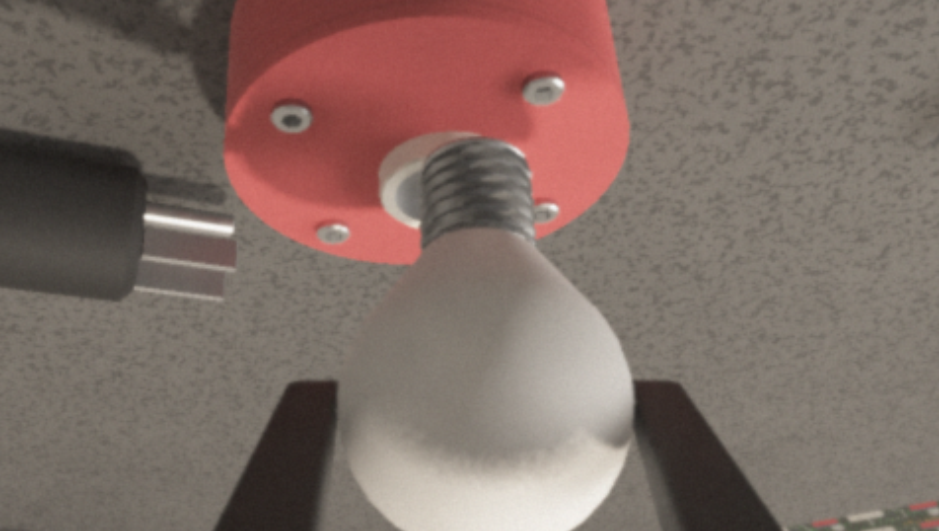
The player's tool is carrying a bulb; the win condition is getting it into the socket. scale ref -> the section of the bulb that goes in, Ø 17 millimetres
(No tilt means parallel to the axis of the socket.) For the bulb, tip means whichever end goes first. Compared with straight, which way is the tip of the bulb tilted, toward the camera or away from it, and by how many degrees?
Away from the camera, 5°

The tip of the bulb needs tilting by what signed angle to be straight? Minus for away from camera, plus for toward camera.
+5°

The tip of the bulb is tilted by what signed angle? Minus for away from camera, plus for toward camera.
-5°

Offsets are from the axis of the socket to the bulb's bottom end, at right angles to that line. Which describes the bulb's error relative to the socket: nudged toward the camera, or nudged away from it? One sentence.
It's nudged toward the camera.

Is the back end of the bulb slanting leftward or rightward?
It slants leftward.

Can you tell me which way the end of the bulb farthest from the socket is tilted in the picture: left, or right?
Left

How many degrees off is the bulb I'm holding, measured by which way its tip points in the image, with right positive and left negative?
3°

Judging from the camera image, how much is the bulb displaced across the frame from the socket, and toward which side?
4.6 mm toward the right
